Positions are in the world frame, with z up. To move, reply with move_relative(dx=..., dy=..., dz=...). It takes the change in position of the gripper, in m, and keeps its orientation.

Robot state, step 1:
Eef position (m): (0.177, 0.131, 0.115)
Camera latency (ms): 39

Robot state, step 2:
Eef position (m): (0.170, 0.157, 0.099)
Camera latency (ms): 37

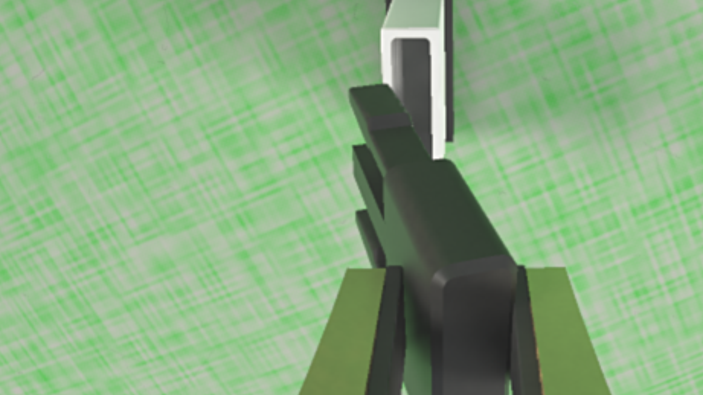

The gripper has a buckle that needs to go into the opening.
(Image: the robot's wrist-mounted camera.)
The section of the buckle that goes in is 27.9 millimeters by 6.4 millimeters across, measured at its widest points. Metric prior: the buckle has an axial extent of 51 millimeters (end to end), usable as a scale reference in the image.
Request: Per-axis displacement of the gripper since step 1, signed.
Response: (-0.007, 0.026, -0.016)

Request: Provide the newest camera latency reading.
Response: 37 ms

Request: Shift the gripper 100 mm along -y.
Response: move_relative(dx=0.000, dy=-0.100, dz=0.000)
